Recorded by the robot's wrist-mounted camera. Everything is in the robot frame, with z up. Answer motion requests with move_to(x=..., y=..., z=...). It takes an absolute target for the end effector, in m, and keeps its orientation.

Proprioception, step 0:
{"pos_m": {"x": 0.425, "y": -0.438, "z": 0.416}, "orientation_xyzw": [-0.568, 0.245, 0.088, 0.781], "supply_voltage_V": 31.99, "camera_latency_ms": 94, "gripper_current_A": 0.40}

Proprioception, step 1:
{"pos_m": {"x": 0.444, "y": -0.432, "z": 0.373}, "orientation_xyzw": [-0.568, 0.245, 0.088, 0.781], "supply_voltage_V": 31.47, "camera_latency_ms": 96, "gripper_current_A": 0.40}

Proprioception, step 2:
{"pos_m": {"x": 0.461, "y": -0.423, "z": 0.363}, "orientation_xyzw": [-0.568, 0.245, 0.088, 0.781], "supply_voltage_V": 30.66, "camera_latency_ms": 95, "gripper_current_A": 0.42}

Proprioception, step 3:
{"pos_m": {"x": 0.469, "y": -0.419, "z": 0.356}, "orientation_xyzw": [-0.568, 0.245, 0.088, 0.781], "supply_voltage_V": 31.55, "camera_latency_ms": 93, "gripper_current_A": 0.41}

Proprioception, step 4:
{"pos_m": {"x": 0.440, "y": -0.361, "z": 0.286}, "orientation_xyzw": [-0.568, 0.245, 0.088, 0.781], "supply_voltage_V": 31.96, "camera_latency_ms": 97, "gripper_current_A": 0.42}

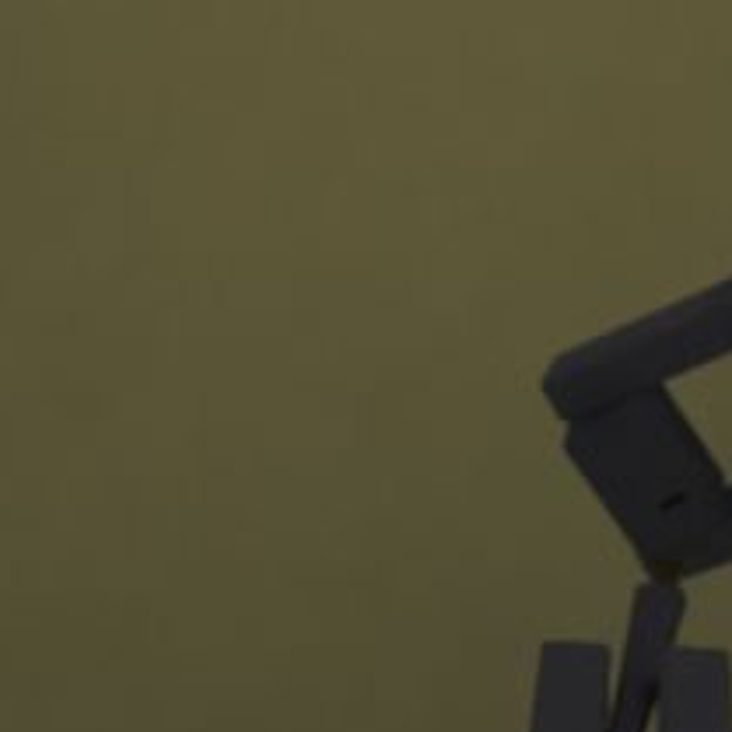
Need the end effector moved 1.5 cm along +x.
move_to(x=0.455, y=-0.361, z=0.286)

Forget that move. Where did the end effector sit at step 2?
{"x": 0.461, "y": -0.423, "z": 0.363}

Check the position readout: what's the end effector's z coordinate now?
0.286 m
